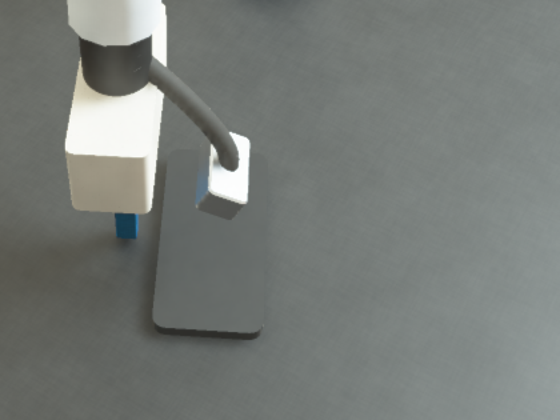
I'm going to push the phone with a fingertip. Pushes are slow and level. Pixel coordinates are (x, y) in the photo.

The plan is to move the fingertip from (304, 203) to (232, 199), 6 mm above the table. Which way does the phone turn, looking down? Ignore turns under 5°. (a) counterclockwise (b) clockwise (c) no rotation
a
